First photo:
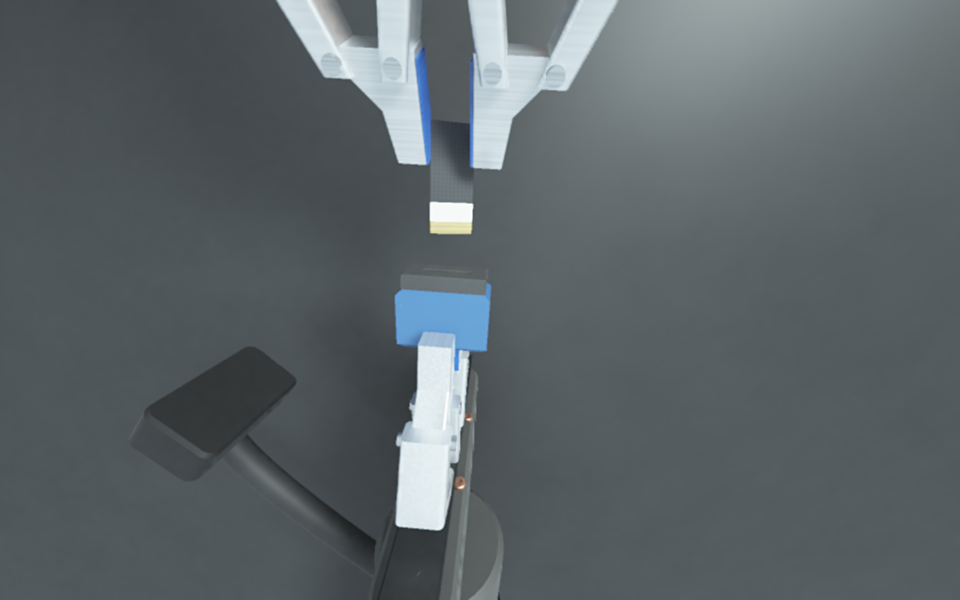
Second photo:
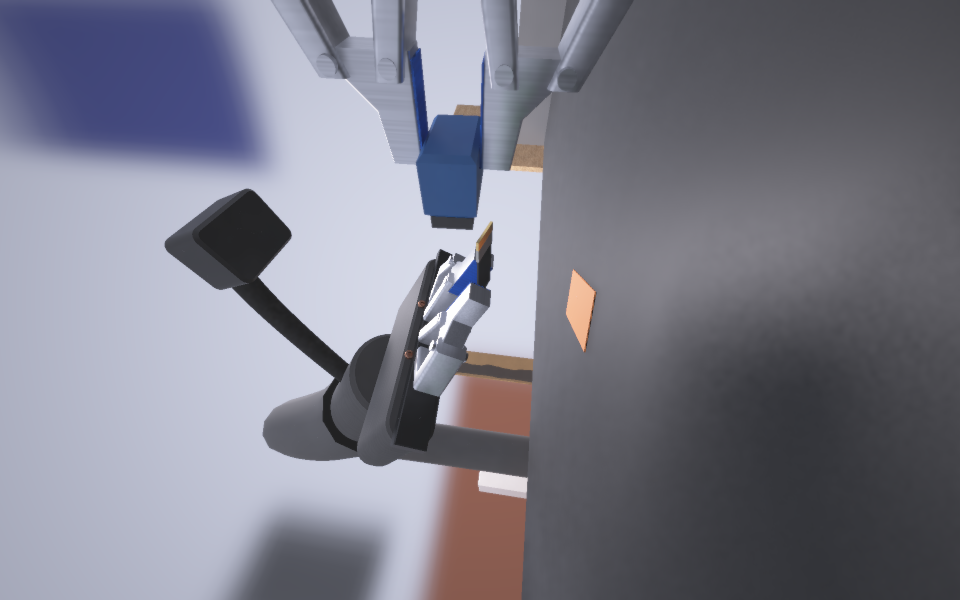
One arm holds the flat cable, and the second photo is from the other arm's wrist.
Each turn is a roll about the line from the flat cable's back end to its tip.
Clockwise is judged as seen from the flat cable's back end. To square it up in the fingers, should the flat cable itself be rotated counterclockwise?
no
